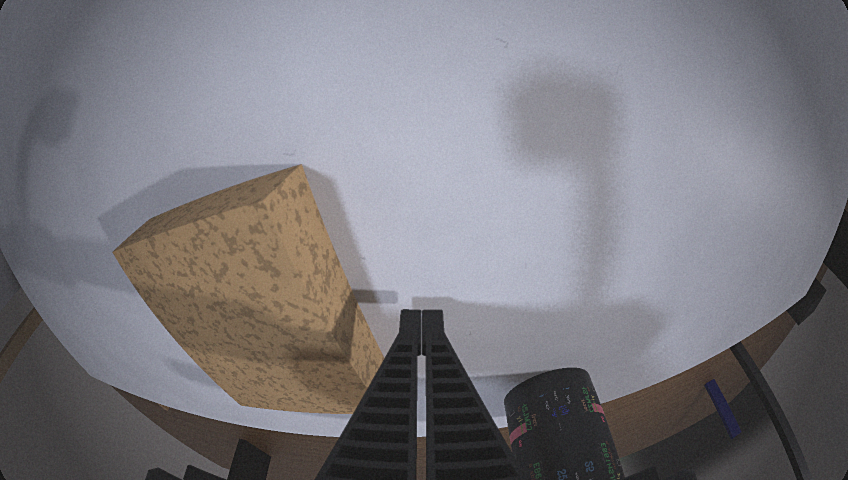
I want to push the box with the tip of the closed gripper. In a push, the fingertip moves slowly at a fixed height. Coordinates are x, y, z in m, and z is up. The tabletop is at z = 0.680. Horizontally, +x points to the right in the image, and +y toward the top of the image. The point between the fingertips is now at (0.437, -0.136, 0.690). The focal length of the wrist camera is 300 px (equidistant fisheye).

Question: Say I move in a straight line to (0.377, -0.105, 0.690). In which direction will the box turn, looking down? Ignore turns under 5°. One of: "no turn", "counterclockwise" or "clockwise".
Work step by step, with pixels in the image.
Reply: The push goes from (421, 315) to (264, 253).
In the image, it goes mostly left.
The center of mass is at (254, 323). Projected to the push's height, it's at (257, 316).
The push's line passes above the center of mass.
Pushing left, above the center of mass, turns it counterclockwise.
Answer: counterclockwise
